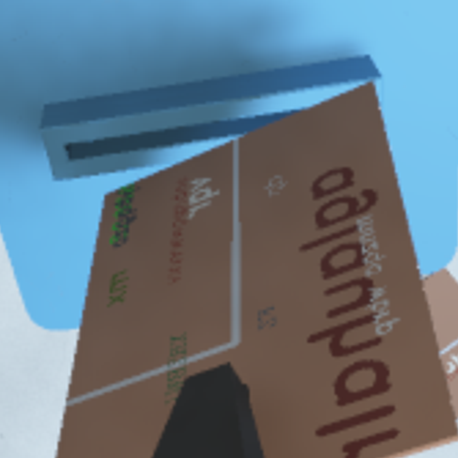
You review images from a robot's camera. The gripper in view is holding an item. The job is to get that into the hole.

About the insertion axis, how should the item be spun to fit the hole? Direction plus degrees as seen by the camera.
CW 18°
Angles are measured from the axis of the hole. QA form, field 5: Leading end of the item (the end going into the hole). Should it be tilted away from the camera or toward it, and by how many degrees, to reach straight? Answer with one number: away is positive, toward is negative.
4°
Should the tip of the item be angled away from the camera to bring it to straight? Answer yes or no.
yes
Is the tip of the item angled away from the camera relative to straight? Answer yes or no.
no
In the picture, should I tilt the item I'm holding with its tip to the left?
Yes
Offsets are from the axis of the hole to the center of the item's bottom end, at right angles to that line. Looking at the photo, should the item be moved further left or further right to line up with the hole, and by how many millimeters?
Further left, 3.0 mm
